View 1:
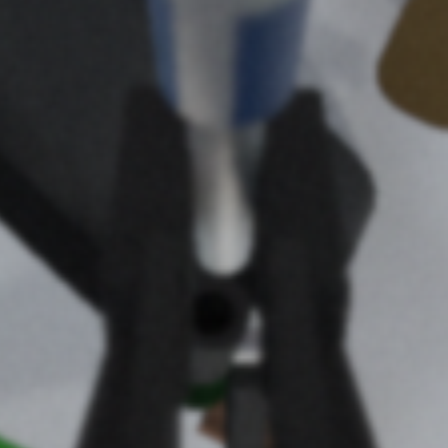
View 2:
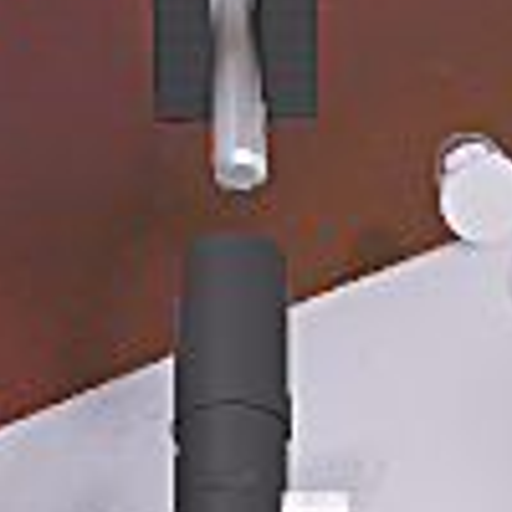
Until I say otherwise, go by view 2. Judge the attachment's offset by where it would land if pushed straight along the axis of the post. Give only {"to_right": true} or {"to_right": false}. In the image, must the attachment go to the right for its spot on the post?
{"to_right": true}

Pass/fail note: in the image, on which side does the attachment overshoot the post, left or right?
Left

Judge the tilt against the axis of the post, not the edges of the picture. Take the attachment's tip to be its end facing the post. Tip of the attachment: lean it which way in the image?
Left

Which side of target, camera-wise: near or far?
Near.

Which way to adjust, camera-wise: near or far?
Far.
